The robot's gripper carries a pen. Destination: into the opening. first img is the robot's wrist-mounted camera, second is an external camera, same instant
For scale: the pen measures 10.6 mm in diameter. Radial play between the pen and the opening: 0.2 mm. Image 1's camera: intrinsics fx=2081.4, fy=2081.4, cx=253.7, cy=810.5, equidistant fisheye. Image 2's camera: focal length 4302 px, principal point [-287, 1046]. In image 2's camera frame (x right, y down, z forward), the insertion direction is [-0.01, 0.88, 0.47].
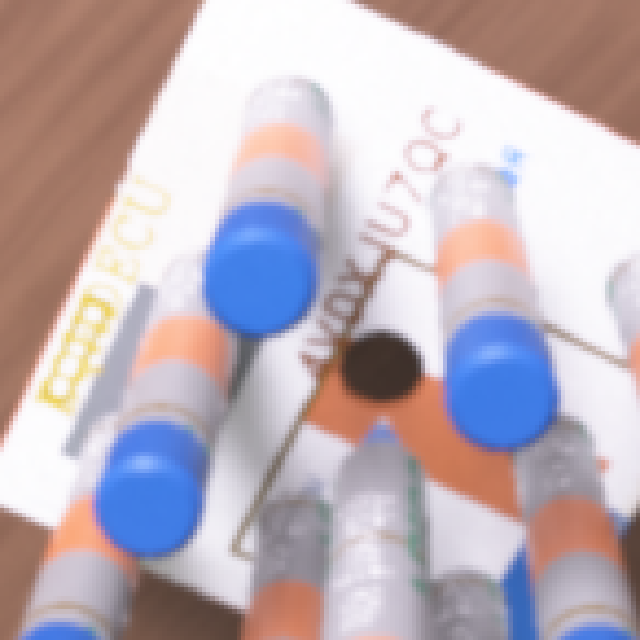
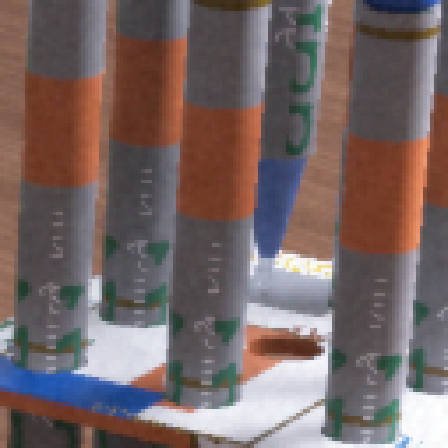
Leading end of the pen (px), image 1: [382, 422]
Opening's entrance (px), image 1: [382, 370]
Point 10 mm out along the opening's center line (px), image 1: [382, 398]
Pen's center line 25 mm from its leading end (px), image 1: [380, 500]
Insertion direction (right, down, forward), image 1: [0.06, -0.53, 0.85]
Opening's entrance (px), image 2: [285, 348]
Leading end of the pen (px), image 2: [264, 288]
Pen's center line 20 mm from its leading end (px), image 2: [276, 149]
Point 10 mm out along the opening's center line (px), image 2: [291, 280]
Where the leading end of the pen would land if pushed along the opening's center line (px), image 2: [259, 347]
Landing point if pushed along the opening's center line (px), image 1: [382, 397]

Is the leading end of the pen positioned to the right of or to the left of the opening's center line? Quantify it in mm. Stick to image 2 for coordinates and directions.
3.7 mm left

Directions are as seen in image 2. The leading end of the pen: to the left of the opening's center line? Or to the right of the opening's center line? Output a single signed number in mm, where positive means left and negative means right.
3.7

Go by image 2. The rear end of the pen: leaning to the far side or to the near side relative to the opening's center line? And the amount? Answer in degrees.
0°

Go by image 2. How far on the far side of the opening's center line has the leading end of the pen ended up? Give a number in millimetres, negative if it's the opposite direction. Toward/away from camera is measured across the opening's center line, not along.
0.0
